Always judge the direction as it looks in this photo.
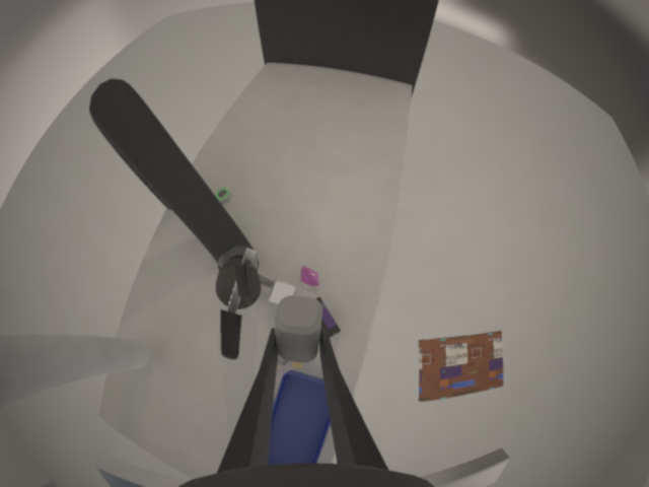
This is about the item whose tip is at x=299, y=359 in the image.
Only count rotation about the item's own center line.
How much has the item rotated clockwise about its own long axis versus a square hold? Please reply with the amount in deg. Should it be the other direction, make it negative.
10
